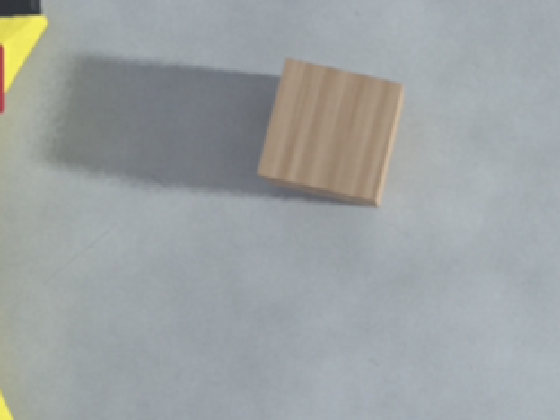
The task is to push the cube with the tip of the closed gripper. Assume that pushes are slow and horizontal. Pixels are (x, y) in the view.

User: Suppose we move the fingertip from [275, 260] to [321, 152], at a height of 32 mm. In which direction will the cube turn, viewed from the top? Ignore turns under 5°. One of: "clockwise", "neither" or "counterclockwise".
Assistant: neither
